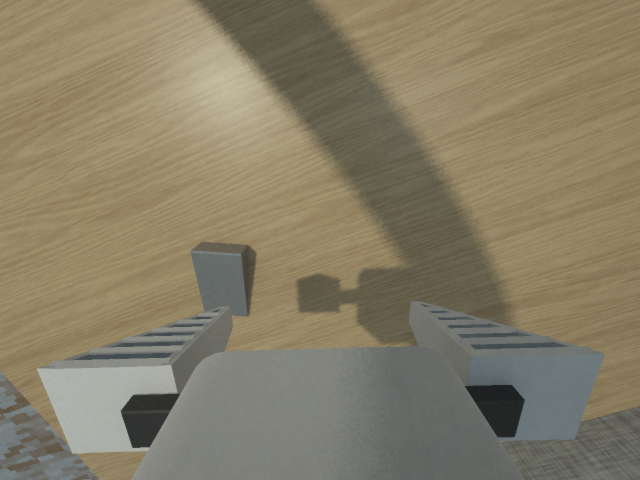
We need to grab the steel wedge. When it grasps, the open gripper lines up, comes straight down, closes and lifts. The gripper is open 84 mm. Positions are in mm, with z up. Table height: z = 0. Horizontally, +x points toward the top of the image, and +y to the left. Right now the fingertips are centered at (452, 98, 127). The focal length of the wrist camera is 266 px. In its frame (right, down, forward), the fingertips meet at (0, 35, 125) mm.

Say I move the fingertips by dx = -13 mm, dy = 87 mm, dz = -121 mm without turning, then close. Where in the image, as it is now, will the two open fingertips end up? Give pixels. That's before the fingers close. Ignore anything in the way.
(177, 254) and (269, 251)

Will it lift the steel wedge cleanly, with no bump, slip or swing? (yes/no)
yes

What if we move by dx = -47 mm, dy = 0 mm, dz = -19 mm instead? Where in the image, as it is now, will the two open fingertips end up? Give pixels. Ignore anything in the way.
(249, 366) and (391, 362)

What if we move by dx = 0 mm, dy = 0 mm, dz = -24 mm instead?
(245, 291) and (395, 287)

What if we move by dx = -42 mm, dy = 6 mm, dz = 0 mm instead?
(227, 387) and (389, 382)

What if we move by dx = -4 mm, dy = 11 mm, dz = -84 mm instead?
(251, 258) and (358, 255)

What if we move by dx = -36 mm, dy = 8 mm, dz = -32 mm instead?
(240, 336) and (373, 333)

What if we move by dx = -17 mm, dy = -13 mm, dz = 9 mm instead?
(259, 359) and (441, 354)

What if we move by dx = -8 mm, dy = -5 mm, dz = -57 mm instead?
(266, 278) and (388, 274)
